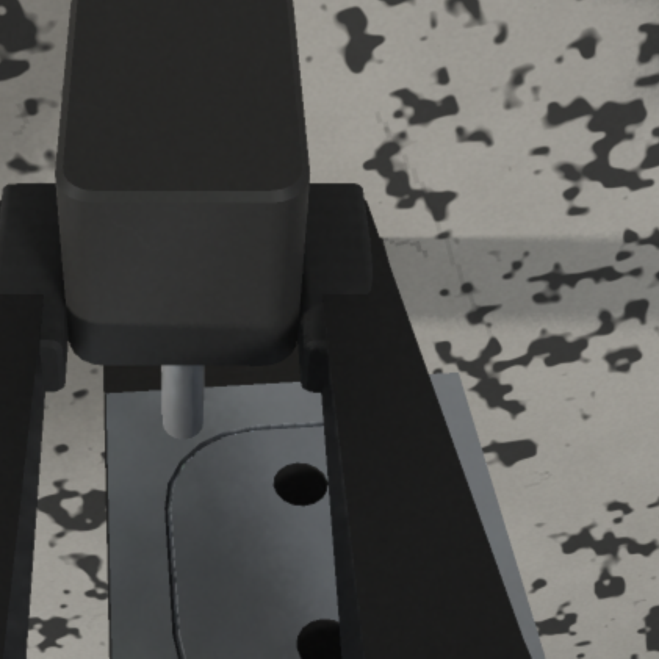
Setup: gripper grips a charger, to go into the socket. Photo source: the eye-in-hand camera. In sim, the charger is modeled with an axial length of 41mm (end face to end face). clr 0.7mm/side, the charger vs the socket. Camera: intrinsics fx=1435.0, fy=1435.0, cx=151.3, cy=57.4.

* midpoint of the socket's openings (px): (313, 560)
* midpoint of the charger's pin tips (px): (182, 353)
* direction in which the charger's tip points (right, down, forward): [0.02, 0.76, 0.65]
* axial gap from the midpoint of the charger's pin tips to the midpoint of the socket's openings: 3.9 mm
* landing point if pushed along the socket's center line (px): (183, 378)

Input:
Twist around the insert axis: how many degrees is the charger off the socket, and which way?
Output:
3°, clockwise

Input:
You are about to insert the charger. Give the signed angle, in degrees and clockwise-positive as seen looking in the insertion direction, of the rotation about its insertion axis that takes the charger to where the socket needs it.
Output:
-3°

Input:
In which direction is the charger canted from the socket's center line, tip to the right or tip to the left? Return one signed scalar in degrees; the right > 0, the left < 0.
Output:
-2

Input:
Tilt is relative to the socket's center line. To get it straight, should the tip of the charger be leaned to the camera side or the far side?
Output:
Lean it 7° to the camera side.

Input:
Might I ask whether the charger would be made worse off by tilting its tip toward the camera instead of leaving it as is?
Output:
No

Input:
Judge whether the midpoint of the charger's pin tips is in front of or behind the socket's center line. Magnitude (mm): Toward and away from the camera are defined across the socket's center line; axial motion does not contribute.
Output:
24.4 mm behind

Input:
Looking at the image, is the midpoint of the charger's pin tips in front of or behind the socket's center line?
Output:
behind

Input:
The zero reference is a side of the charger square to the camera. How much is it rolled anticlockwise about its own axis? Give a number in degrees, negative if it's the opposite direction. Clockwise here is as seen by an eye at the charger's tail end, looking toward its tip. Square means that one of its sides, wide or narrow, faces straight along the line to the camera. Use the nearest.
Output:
0

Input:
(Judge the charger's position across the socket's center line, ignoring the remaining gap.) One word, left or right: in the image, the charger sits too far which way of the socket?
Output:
left

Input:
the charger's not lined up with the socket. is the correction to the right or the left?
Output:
to the right
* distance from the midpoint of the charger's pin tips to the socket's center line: 27.9 mm
